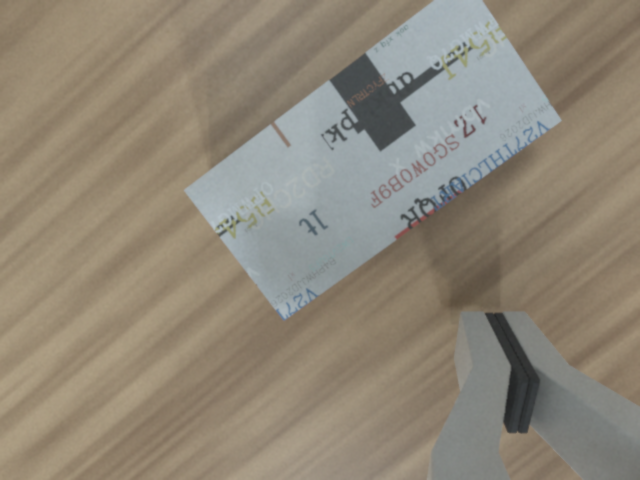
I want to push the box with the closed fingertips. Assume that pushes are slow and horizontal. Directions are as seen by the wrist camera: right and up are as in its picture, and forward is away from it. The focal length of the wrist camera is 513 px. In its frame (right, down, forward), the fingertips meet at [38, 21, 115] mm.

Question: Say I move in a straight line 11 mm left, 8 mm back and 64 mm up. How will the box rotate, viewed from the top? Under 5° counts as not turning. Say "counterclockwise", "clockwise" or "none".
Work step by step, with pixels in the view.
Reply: The push goes from [488, 336] to [450, 32].
In the view, it goes mostly up.
The center of mass is at [365, 157].
The push's line passes right of the center of mass.
Pushing up, right of the center of mass, turns it counterclockwise.
Answer: counterclockwise
